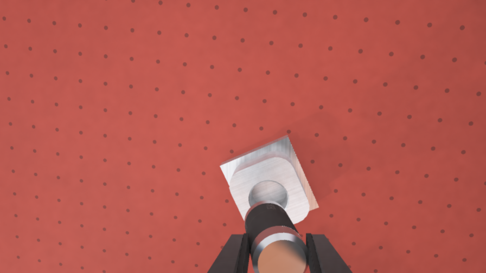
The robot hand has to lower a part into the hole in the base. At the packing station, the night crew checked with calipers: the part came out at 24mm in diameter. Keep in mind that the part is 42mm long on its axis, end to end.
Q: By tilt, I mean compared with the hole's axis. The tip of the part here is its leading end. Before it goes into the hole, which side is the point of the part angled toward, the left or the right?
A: It's angled toward the left.
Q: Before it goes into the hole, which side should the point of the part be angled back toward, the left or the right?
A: It should be angled back toward the right.
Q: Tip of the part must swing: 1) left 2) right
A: 2
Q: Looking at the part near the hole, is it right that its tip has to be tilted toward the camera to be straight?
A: Yes
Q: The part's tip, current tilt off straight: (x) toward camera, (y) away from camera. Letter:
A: y
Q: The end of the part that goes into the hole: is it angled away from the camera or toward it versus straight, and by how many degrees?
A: Away from the camera, 3.5°
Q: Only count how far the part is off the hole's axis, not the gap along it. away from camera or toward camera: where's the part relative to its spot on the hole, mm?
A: toward camera, 1.5 mm
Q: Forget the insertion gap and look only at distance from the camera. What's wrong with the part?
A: Too close to the camera.
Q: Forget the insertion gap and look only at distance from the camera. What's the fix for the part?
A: Move it away from the camera.
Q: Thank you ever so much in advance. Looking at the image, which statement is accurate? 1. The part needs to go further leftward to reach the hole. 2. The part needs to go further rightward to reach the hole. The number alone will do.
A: 2
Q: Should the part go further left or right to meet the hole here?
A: right
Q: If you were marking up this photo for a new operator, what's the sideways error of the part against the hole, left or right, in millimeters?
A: Left, 1.5 mm
